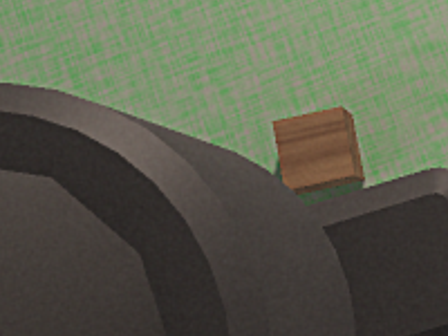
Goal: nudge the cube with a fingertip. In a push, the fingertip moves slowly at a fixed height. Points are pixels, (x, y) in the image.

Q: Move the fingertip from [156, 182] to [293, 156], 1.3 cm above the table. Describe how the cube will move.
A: It slides along with almost no turn.

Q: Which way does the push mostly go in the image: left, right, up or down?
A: right
